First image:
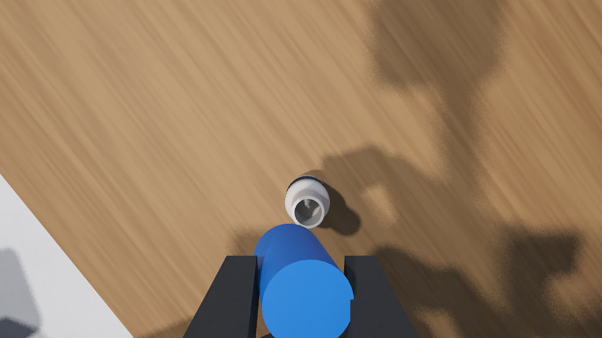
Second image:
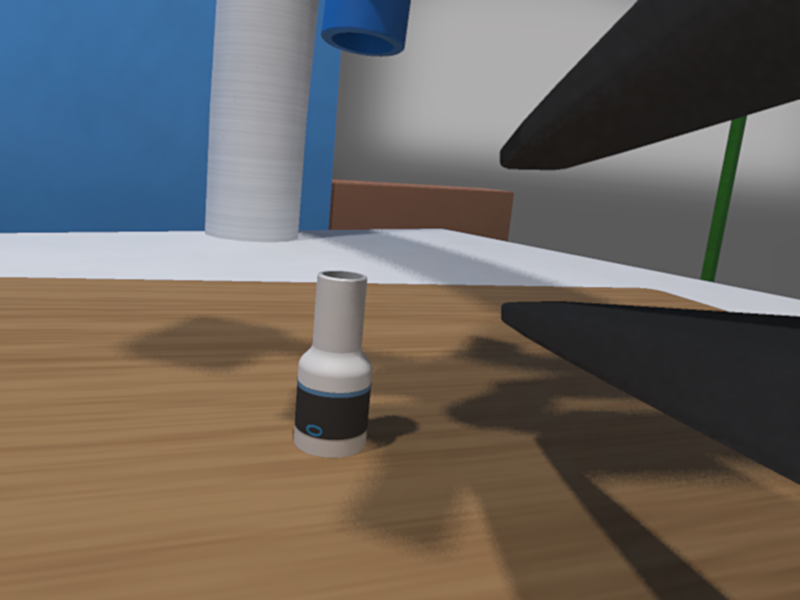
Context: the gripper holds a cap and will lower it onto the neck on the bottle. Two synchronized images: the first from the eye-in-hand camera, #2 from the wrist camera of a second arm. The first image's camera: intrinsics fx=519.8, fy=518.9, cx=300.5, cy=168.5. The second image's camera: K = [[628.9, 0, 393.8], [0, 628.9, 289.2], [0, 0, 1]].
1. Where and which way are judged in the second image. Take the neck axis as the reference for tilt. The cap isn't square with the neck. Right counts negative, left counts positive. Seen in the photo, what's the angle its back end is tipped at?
-3°
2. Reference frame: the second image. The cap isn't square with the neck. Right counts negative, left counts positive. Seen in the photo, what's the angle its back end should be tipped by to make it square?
3°
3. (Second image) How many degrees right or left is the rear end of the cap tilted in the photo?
3° right.
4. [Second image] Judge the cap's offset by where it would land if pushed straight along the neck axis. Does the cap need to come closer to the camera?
No.
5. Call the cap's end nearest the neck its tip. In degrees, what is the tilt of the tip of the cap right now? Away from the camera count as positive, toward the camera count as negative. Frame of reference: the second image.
-7°
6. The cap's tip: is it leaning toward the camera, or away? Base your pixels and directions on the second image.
toward
